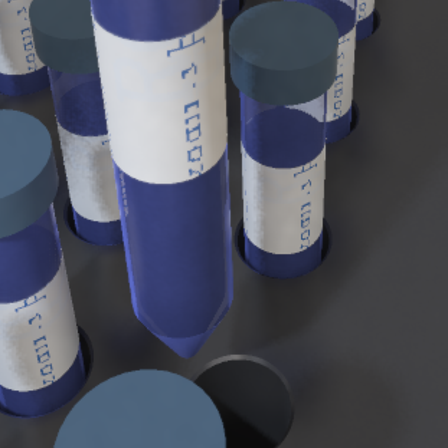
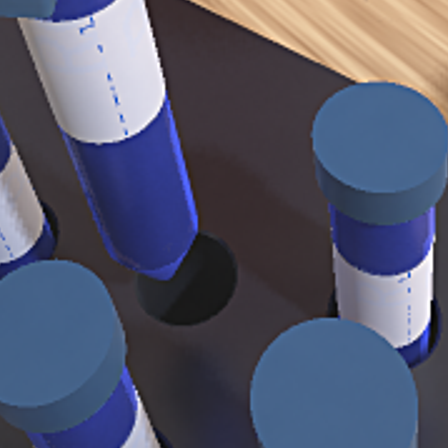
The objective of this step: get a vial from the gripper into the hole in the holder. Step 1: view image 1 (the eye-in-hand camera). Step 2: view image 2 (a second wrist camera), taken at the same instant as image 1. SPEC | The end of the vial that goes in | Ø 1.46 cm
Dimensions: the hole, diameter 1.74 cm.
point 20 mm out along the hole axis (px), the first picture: [233, 331]
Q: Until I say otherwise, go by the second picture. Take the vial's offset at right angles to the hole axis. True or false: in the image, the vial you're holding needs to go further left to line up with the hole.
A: False
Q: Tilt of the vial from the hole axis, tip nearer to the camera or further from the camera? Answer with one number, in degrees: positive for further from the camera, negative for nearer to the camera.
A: 0
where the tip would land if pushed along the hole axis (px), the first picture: [192, 402]
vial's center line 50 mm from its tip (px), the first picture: [166, 105]
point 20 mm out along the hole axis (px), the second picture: [167, 212]
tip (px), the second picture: [163, 270]
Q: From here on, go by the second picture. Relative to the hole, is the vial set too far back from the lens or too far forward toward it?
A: Too far forward toward the lens, 6.4 mm.
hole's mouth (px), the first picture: [237, 407]
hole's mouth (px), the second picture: [185, 275]
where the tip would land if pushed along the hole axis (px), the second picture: [177, 315]
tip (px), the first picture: [187, 347]
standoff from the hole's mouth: 15.0 mm
